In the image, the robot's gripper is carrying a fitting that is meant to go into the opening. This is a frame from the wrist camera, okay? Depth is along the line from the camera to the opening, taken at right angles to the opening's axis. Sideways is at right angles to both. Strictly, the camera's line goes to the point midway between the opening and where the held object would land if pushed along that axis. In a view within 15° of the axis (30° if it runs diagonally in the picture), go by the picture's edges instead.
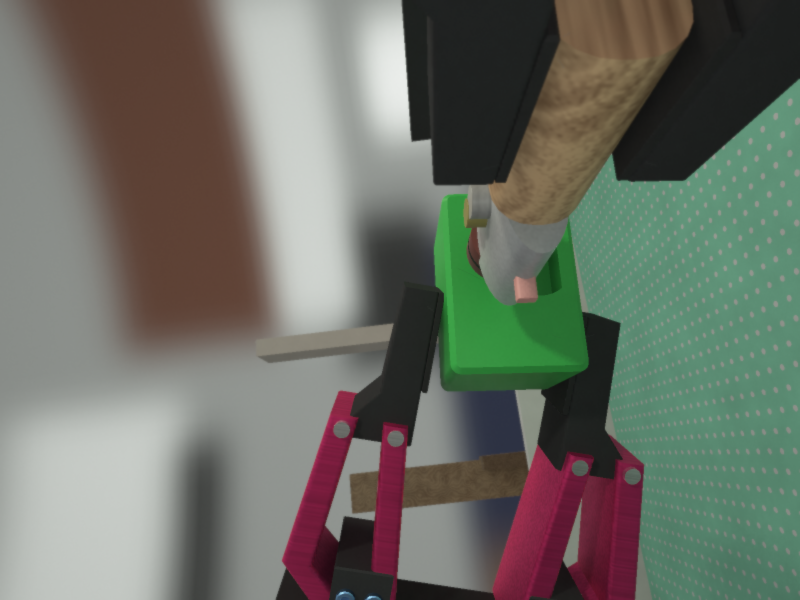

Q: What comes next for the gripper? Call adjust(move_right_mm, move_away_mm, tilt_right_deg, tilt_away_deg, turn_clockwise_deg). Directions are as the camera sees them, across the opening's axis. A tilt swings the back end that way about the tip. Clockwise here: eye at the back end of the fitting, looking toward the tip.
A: adjust(9.5, 5.9, 1, -1, 0)

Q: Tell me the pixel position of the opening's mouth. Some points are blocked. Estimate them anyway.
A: [536, 262]

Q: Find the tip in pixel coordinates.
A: [497, 255]

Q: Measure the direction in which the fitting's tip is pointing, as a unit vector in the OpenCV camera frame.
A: [0.00, 0.32, 0.95]

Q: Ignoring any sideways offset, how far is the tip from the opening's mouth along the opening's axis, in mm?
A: 4.4 mm

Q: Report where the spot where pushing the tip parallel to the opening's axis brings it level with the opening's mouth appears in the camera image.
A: [494, 262]

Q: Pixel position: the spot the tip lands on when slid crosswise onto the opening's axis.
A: [541, 255]
